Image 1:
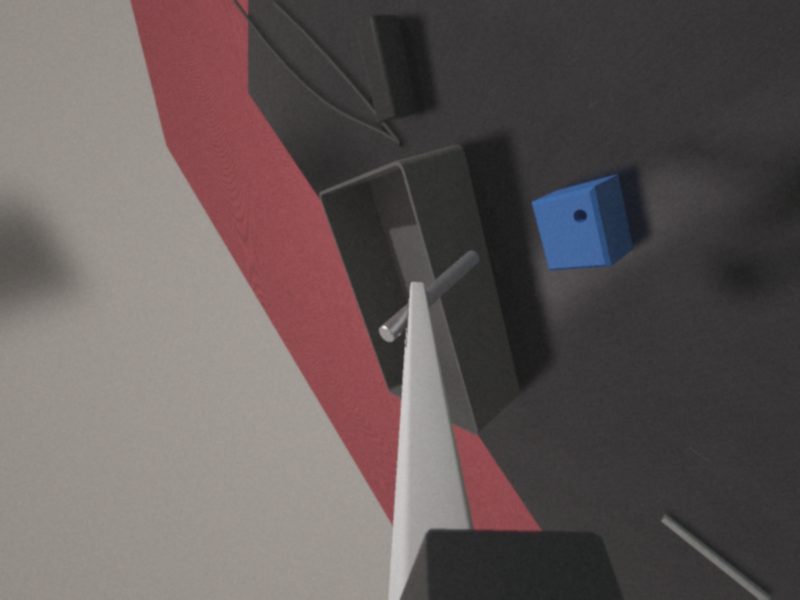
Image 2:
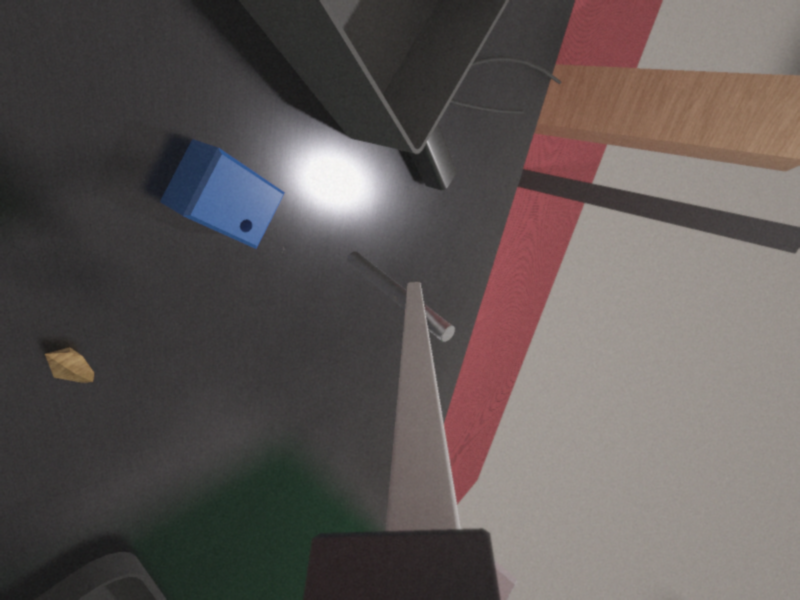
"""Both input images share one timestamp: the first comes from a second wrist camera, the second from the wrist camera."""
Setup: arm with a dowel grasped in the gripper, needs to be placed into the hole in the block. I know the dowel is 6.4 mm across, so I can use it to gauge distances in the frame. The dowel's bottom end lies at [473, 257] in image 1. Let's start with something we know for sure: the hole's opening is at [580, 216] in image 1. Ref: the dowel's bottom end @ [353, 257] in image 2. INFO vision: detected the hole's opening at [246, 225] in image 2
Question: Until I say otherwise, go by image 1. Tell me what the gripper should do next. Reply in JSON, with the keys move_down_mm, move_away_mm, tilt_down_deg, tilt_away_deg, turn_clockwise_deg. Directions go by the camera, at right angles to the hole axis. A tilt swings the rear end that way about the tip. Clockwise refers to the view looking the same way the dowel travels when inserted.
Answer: {"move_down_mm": 7.5, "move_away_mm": -7.8, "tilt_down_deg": -9, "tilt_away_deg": 7, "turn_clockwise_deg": 0}
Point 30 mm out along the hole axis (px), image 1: [548, 233]
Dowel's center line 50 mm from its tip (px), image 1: [405, 317]
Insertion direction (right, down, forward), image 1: [0.76, -0.40, 0.51]
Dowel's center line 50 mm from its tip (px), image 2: [427, 317]
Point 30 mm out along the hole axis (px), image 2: [278, 242]
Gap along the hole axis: 73.3 mm
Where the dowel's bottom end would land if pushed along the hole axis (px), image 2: [261, 214]
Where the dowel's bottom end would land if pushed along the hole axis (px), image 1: [560, 210]
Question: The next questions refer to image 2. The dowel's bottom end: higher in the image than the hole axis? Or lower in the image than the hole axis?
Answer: Higher
